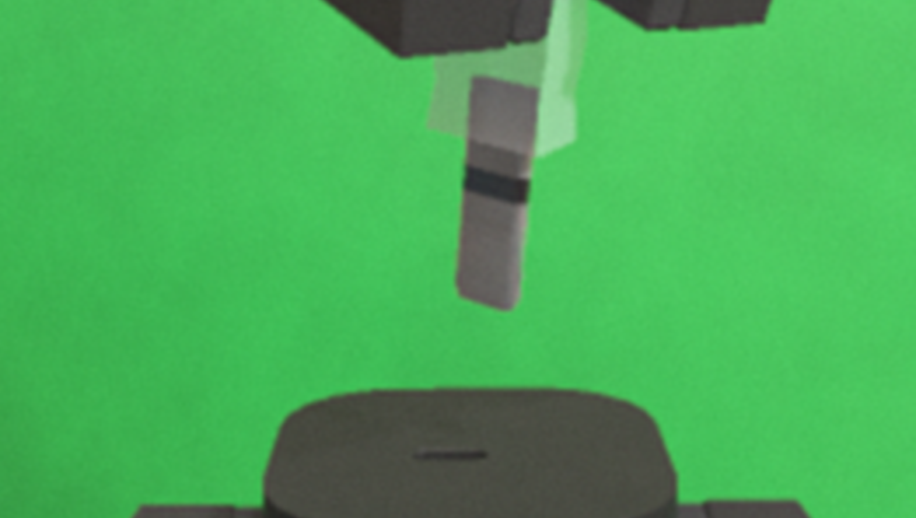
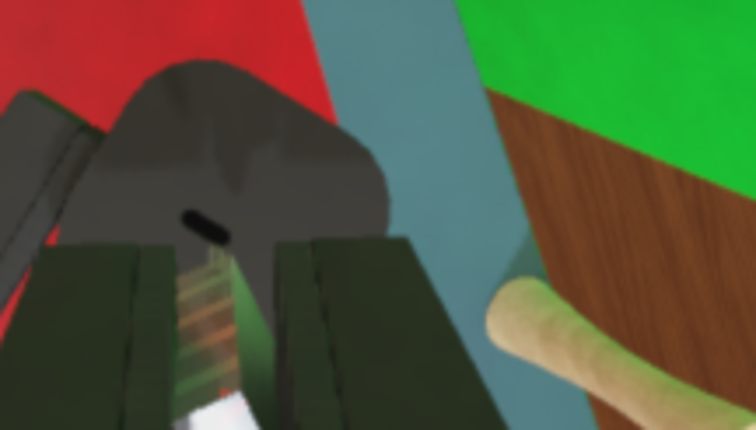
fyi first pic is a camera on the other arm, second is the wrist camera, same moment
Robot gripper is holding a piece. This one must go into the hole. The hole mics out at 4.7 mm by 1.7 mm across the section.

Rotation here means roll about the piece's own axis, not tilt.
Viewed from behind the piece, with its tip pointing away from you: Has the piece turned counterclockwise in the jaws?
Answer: Yes
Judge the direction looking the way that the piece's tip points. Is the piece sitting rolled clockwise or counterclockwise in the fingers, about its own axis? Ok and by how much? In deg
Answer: 24° counterclockwise
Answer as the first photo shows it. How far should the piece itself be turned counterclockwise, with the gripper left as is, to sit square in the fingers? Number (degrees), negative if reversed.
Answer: -24
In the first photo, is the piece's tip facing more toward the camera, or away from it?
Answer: Away
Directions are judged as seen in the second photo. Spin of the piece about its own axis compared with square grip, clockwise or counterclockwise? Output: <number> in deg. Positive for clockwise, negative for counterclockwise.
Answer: -24
